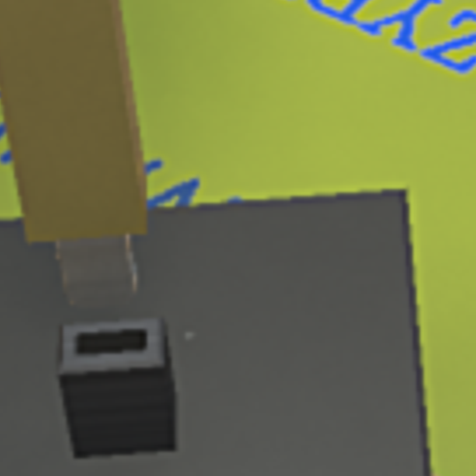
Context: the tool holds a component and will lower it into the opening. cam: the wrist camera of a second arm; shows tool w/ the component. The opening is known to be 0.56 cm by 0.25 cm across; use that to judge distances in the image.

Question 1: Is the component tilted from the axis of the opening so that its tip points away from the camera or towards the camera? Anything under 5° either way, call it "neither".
neither
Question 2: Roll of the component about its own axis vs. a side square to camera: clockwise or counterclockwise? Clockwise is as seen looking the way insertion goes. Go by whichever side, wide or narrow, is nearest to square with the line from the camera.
Clockwise
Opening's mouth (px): (110, 342)
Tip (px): (103, 299)
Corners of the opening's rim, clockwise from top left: (75, 333), (146, 327), (146, 350), (74, 356)
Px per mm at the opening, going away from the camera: 9.2
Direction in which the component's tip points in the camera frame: [0.04, 0.74, 0.68]
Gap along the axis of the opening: 4.9 mm
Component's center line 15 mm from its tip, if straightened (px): (78, 159)
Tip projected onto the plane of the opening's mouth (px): (110, 342)
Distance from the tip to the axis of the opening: 0.1 mm
